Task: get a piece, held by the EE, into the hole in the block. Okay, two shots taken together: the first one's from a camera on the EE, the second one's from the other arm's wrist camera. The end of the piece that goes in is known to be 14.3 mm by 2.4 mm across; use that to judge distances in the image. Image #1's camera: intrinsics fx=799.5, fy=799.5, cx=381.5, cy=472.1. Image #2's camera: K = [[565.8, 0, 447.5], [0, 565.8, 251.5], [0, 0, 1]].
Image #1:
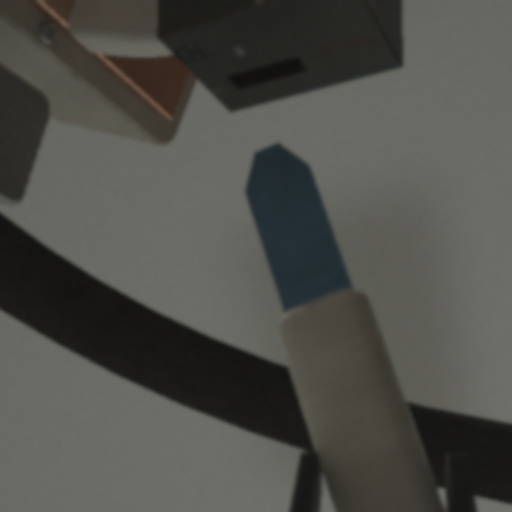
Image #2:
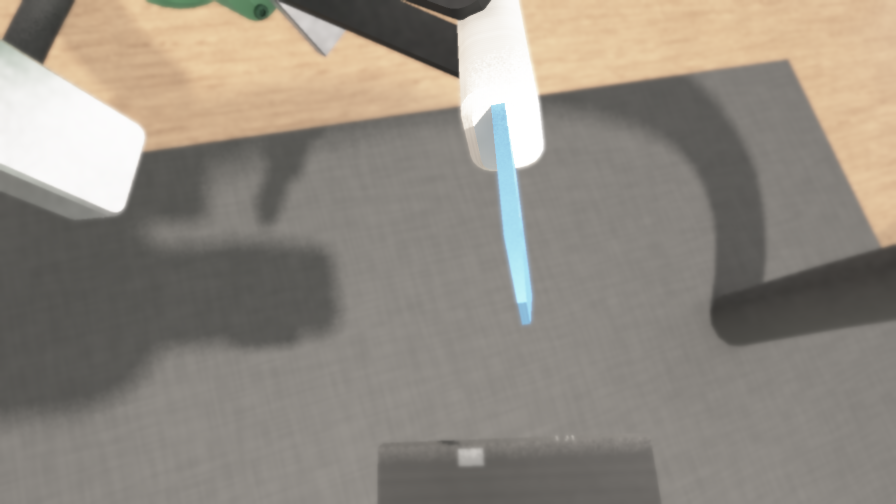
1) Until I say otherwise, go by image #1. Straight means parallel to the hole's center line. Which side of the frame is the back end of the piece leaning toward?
Right

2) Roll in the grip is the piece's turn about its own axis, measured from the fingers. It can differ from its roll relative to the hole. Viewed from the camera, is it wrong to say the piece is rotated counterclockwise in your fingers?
No

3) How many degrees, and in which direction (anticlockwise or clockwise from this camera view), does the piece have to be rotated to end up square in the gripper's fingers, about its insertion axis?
11°, clockwise

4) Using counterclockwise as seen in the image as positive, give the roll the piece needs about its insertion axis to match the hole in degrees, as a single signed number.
11

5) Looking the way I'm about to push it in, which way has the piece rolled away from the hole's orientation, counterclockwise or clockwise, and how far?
Clockwise, 11°.

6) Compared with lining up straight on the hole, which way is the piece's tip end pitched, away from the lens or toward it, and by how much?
Away from the lens, 8°
